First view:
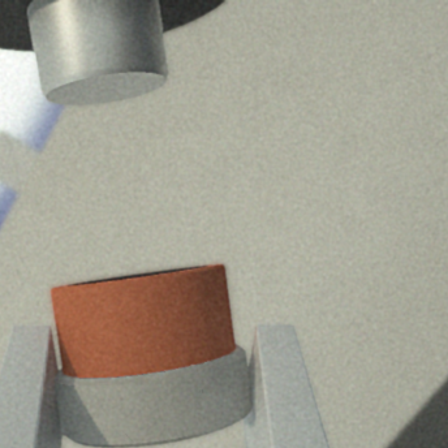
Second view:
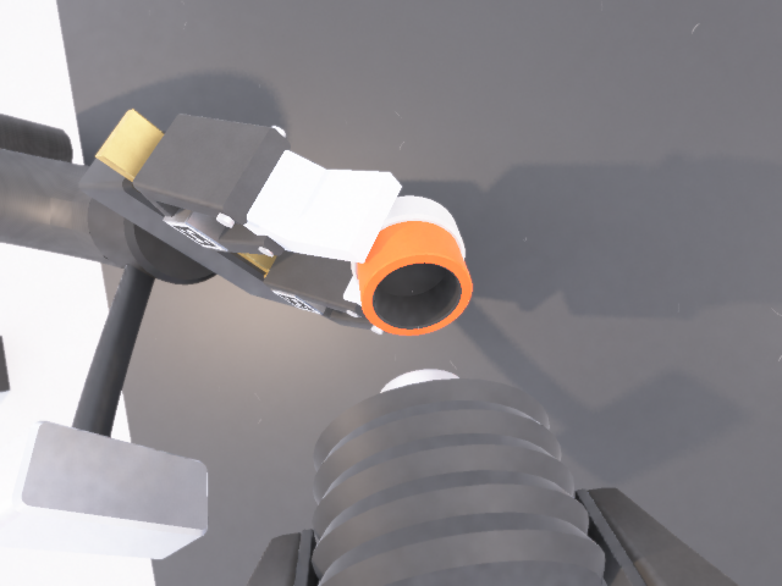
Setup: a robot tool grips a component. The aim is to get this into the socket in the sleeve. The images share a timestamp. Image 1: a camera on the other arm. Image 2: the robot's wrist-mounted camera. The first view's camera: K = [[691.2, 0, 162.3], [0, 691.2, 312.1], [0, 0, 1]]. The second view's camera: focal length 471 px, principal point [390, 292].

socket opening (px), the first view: [137, 275]
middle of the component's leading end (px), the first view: [106, 90]
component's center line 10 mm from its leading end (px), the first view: [95, 22]
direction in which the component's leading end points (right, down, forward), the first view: [0.15, 0.98, 0.10]
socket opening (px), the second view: [417, 298]
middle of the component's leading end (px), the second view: [422, 397]
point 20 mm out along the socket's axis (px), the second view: [431, 359]
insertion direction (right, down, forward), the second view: [-0.12, -0.67, 0.73]
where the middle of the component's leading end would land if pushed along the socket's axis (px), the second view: [403, 304]
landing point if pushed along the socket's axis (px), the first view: [133, 276]

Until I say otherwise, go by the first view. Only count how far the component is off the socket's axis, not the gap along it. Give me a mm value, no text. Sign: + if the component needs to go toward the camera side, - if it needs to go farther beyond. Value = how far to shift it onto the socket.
-3.9

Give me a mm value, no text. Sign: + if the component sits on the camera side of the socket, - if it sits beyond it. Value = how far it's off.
3.9

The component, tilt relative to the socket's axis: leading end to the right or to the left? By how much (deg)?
right, 1°

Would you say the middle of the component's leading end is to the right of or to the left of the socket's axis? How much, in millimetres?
left, 0.8 mm

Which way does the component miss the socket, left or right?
left

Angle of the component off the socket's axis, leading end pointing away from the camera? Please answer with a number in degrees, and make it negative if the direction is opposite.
0

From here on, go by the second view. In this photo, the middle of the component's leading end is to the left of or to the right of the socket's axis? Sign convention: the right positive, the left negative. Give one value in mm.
-3.8

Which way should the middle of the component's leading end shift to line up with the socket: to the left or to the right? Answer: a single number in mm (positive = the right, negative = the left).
3.8
